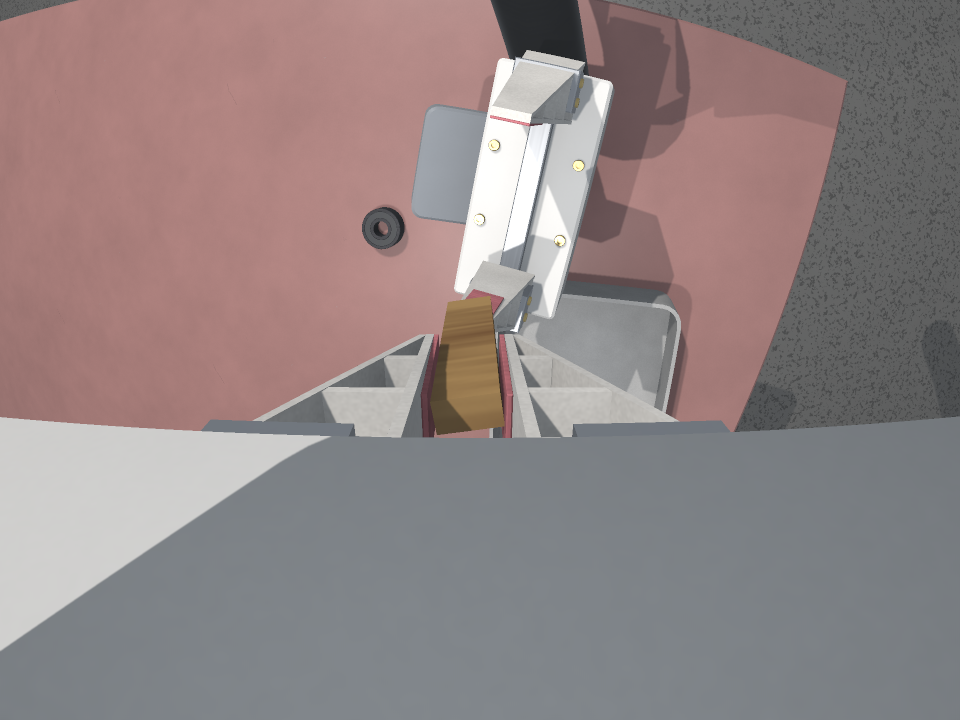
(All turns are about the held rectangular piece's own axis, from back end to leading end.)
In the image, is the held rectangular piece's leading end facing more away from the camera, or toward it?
Away

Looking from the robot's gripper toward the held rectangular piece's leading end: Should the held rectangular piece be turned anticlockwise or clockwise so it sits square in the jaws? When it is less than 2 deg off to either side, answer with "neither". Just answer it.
Clockwise

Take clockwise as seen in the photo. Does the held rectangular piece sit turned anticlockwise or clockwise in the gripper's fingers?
Anticlockwise

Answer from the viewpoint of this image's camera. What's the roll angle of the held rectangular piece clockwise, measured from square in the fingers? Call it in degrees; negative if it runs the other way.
-8

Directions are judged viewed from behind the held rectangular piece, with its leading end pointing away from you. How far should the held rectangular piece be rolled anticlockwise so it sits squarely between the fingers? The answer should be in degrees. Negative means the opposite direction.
-8
